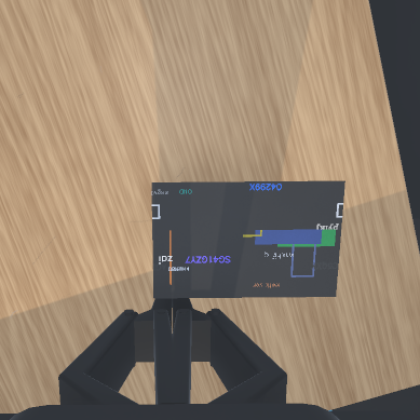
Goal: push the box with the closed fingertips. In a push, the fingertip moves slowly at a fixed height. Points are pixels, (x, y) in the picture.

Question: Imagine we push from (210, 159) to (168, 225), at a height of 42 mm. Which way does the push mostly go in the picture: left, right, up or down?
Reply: down

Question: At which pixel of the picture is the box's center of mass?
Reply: (226, 229)

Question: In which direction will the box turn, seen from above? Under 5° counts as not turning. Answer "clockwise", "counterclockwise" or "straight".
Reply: counterclockwise
